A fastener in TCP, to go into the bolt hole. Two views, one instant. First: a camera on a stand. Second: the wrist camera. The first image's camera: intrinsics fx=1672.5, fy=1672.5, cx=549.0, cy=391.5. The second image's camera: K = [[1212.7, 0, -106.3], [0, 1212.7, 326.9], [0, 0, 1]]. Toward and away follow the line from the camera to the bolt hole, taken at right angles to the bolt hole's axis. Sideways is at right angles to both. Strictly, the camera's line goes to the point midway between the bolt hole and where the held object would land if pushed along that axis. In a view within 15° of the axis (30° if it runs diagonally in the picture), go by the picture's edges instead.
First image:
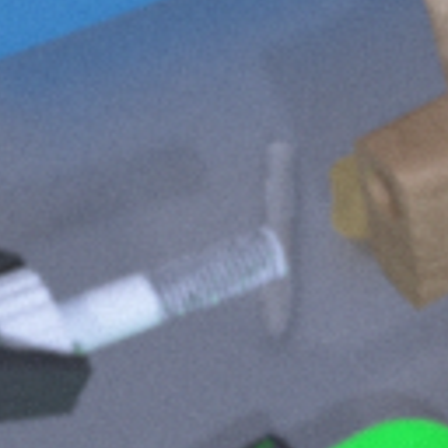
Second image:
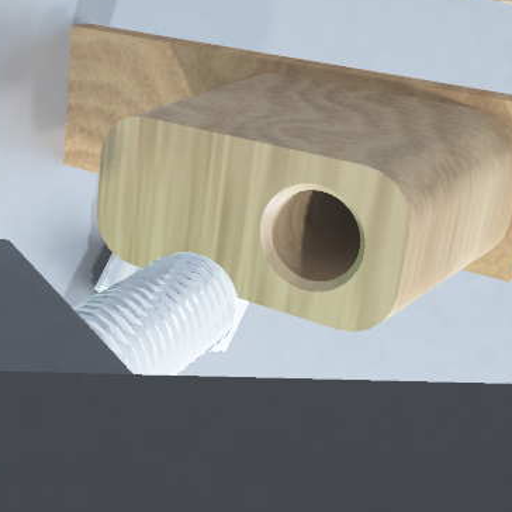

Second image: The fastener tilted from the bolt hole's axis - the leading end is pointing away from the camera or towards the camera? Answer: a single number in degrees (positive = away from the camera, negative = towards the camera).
8
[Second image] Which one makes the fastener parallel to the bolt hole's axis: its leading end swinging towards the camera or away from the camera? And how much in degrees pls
8 degrees towards
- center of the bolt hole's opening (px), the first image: [383, 194]
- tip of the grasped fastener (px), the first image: [274, 251]
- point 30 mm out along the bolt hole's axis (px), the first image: [296, 239]
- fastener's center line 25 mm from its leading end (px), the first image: [194, 281]
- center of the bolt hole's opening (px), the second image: [310, 238]
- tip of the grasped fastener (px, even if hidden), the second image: [191, 300]
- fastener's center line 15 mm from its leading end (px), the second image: [146, 328]
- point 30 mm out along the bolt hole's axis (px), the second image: [218, 286]
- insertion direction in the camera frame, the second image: [0.70, -0.30, 0.64]
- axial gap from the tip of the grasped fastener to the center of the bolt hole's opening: 38 mm
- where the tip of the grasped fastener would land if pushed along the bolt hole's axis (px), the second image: [310, 238]
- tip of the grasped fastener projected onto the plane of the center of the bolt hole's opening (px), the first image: [383, 194]
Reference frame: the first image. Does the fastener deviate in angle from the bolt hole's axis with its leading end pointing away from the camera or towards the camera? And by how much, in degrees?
3 degrees away
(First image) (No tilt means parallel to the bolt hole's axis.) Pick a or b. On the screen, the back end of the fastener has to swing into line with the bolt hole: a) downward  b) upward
a
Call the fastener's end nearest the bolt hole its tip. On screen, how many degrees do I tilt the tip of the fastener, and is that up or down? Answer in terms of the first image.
7°, up
